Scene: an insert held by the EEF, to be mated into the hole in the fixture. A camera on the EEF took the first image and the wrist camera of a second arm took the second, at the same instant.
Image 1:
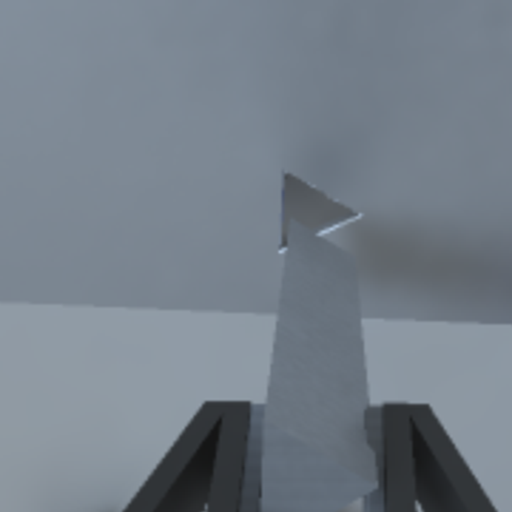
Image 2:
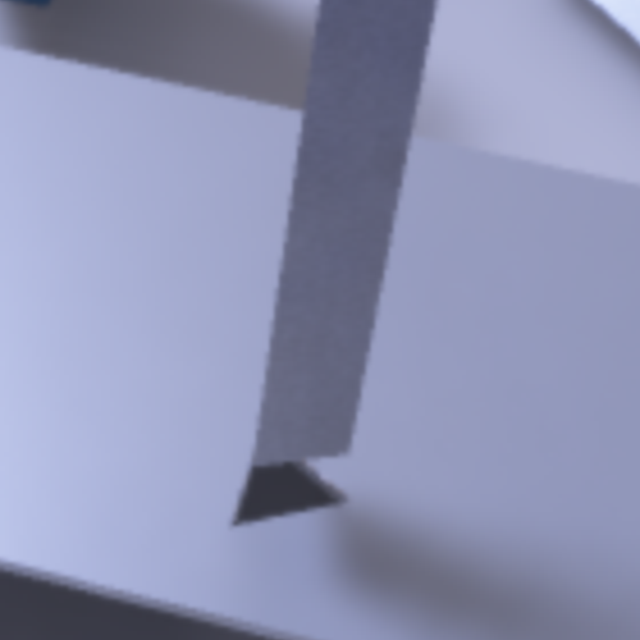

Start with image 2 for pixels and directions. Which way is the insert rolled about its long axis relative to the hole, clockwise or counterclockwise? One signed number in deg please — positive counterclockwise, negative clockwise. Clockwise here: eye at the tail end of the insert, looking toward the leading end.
2
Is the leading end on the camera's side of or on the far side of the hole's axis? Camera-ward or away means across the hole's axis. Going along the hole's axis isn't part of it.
camera's side
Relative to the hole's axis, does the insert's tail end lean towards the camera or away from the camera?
away
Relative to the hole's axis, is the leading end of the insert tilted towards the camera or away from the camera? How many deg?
towards, 17°
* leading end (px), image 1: [311, 256]
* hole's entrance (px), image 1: [308, 213]
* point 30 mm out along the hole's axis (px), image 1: [297, 382]
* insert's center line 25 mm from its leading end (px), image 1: [307, 331]
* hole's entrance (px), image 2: [281, 483]
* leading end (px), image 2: [291, 442]
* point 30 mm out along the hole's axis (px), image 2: [301, 262]
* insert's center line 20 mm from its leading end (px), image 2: [324, 237]
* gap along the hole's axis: 0.0079 m
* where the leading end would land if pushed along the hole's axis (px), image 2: [286, 492]
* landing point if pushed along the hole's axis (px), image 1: [313, 219]
